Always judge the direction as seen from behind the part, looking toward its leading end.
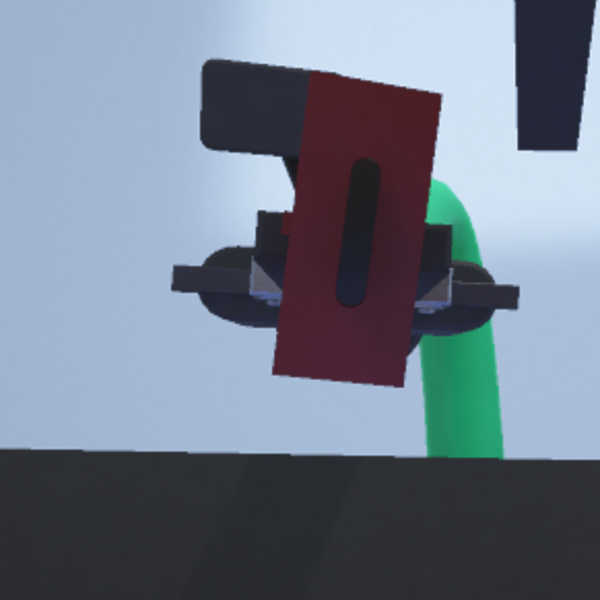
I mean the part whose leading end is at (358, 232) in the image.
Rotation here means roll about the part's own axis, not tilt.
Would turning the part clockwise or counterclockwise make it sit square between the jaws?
clockwise

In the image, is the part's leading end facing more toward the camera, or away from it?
toward
